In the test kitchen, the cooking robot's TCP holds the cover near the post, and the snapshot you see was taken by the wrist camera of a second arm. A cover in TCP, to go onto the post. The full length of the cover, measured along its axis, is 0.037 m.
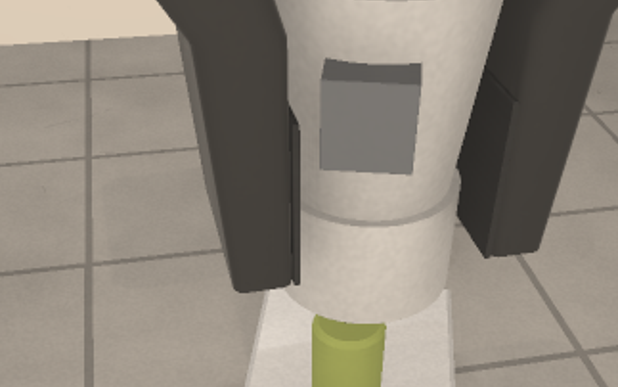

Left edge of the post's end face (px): (318, 318)
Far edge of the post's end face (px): (350, 301)
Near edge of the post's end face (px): (348, 341)
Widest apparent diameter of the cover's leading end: 168 px
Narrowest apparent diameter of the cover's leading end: 101 px
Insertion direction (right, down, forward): [-0.02, 0.72, 0.69]
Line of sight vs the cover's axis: 53°
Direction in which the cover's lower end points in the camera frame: [-0.02, 0.72, 0.69]
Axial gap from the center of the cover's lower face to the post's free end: 9.8 mm
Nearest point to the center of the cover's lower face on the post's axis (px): (352, 262)
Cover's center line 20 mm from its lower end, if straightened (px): (370, 124)
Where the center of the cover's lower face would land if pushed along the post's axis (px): (358, 329)

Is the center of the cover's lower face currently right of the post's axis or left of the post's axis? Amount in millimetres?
1.3 mm right

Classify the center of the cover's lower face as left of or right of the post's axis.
Right

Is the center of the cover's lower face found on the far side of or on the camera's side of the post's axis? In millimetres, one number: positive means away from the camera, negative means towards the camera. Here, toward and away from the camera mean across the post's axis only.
-1.7
